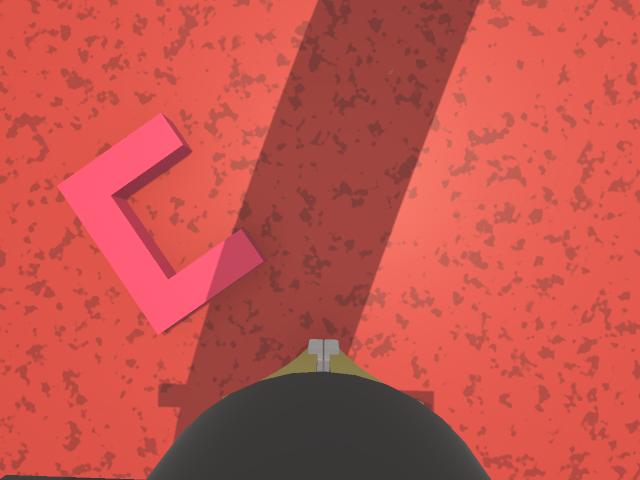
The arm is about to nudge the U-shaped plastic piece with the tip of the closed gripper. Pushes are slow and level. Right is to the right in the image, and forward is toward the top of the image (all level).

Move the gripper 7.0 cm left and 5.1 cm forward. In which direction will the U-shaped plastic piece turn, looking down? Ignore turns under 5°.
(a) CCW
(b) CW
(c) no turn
c
